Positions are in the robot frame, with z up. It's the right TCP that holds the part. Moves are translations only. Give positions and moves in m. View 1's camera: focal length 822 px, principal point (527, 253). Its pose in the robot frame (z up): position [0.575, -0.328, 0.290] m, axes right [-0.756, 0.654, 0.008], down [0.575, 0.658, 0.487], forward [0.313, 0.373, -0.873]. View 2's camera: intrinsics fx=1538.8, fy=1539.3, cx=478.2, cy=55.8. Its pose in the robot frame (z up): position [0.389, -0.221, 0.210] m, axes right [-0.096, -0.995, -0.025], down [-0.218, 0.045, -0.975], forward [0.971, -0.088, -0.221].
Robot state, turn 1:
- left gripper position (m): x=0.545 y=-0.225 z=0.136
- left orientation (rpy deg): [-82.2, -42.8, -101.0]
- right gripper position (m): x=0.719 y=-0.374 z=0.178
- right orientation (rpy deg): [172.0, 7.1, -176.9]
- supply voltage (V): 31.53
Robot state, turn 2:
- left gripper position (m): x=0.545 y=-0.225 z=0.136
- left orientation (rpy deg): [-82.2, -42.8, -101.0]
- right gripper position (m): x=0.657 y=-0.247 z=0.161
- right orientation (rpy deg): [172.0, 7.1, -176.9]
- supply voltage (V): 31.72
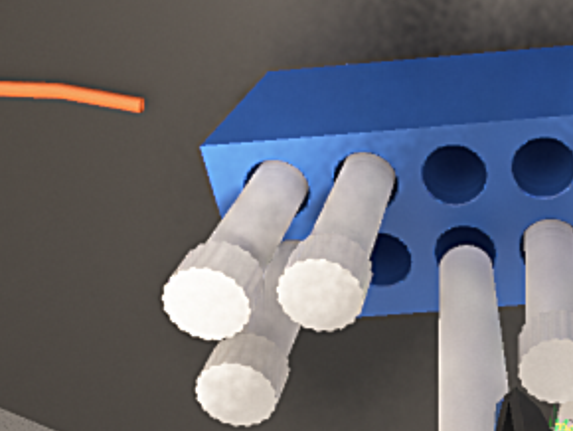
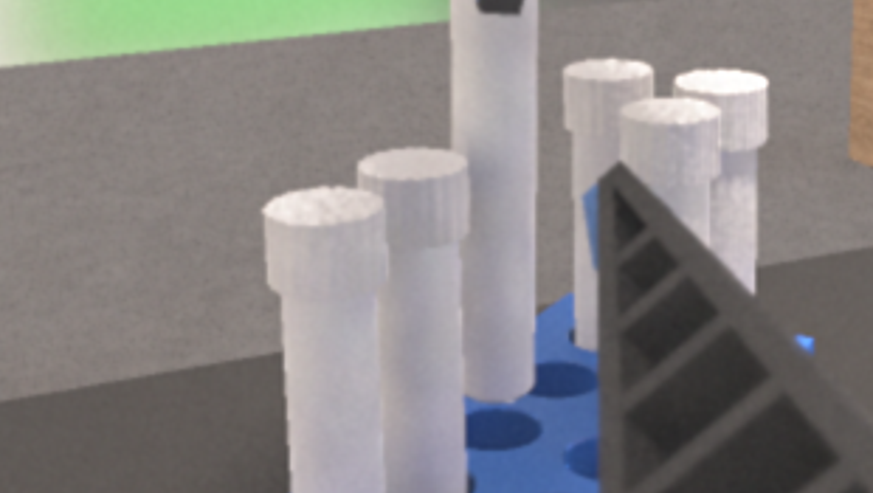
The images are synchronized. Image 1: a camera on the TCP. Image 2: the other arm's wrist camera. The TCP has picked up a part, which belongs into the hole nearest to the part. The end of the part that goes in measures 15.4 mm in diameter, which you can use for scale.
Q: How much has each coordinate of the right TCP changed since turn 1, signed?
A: x=-0.062 y=0.127 z=-0.017

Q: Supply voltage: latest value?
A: 31.72 V
